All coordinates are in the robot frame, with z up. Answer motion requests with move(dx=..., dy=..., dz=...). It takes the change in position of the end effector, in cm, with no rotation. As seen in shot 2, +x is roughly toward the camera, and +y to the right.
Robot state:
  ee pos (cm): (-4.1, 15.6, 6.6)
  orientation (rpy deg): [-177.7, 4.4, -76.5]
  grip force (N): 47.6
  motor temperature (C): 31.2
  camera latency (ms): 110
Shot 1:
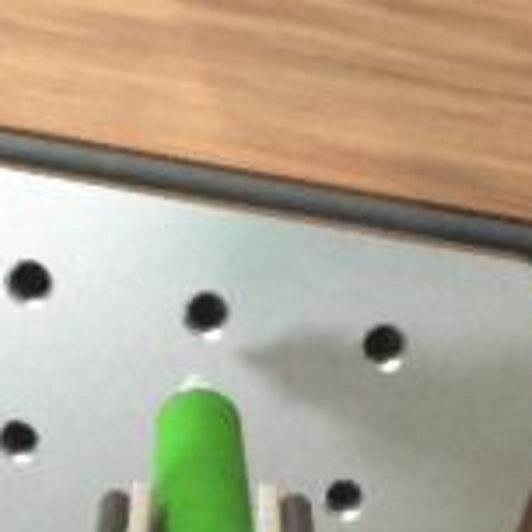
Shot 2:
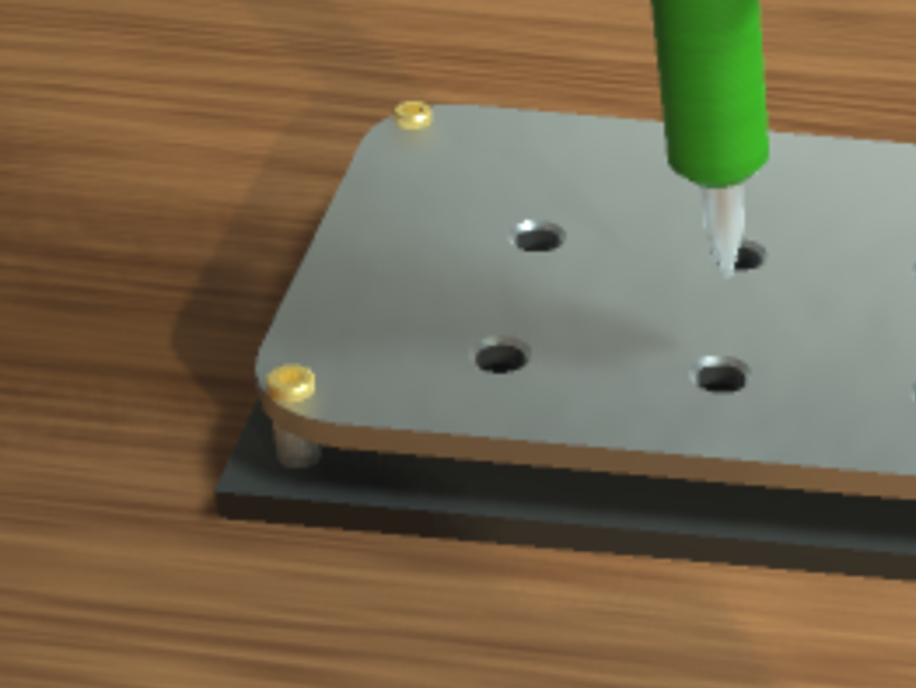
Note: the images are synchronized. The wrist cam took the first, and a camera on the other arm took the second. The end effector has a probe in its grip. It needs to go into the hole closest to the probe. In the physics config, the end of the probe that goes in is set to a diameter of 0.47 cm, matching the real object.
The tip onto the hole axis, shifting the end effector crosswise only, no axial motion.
move(dx=0.4, dy=0.0, dz=0.0)

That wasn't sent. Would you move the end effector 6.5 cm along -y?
move(dx=0.0, dy=-6.5, dz=0.0)
